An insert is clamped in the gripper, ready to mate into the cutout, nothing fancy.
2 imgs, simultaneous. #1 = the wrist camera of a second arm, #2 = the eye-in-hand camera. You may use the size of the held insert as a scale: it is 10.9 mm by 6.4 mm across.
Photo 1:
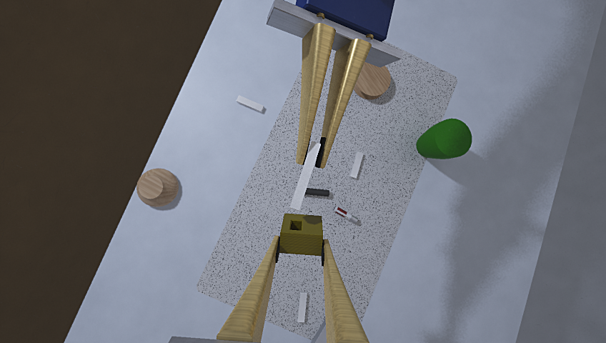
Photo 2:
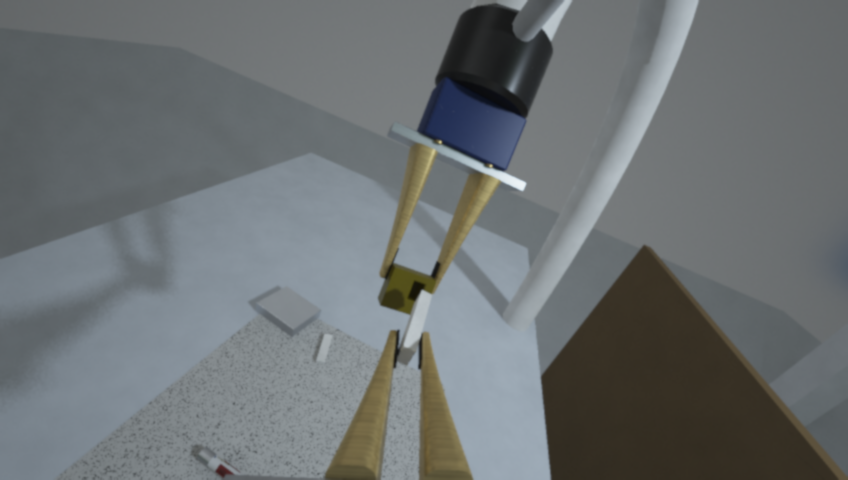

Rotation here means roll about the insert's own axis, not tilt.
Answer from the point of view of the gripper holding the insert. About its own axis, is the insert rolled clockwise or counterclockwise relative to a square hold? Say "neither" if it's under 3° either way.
Clockwise
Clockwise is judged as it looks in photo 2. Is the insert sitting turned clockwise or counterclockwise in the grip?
Clockwise
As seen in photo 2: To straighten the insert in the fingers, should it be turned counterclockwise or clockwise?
Counterclockwise
